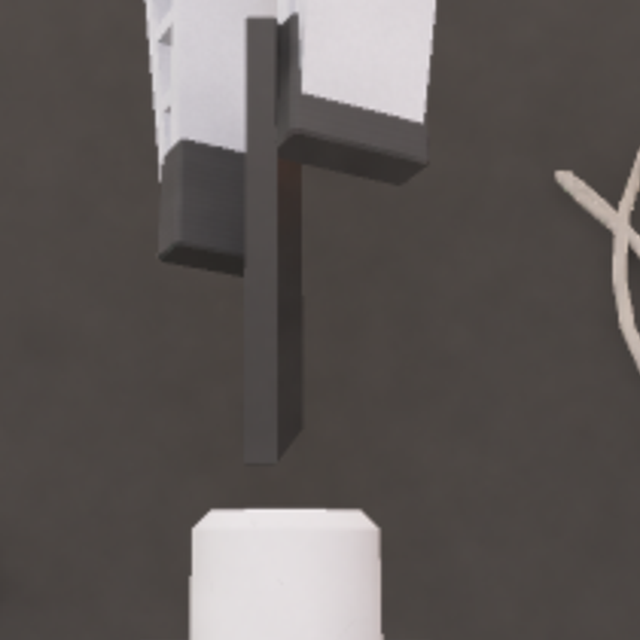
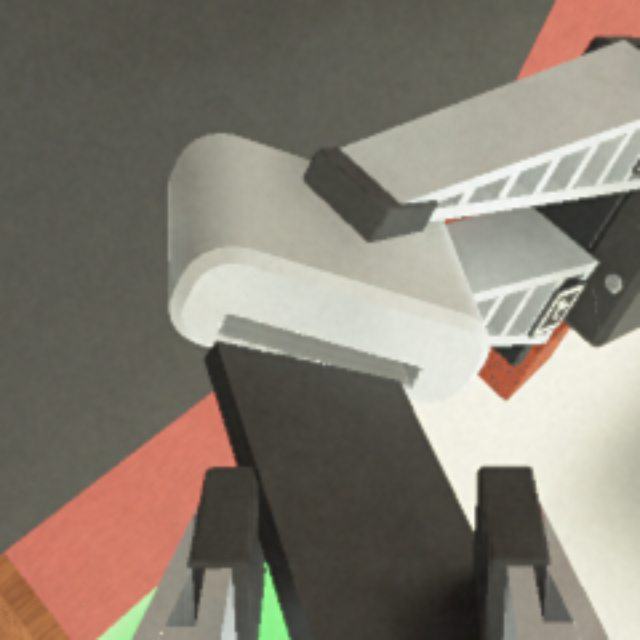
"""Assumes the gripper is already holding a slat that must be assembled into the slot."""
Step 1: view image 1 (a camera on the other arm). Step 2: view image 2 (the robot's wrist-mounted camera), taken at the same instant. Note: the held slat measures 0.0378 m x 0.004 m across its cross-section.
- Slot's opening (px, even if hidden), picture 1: (255, 516)
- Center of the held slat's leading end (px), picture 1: (276, 445)
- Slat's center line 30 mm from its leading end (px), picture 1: (276, 227)
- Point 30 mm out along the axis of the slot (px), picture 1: (256, 290)
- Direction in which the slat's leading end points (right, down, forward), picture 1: [0.00, 1.00, -0.09]
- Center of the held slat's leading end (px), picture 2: (306, 369)
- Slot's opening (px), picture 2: (322, 352)
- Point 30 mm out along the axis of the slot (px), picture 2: (347, 483)
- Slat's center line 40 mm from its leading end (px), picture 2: (390, 576)
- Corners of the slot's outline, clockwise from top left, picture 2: (227, 314), (422, 368), (410, 387), (217, 334)
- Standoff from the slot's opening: 9 mm
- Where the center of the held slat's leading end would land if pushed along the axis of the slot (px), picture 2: (300, 332)
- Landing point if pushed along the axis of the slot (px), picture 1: (276, 517)

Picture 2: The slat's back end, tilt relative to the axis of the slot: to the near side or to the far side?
Far side

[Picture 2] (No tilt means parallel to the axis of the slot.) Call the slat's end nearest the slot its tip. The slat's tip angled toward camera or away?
toward

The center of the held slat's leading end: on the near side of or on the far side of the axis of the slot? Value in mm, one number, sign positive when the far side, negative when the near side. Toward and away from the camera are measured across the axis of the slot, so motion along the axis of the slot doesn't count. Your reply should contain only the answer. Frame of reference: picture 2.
-5

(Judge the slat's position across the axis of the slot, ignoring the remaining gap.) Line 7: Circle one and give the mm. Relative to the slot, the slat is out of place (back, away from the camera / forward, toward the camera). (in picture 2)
Forward, toward the camera, 5 mm

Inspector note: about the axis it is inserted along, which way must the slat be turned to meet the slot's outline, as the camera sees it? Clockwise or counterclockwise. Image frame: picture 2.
counterclockwise

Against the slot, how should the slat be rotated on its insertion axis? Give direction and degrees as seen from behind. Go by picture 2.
Anticlockwise 6°

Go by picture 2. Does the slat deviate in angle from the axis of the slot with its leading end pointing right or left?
Left

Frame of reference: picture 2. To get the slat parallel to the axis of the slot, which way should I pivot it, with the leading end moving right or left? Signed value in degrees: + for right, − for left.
+9

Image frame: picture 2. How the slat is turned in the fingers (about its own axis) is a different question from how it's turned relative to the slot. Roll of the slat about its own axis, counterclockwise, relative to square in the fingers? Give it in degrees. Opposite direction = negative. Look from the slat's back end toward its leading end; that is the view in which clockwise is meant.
-34

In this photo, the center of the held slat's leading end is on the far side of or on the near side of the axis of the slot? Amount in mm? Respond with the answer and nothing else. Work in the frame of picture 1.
Far side, 6 mm

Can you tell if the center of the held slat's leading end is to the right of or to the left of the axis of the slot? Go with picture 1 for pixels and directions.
Right
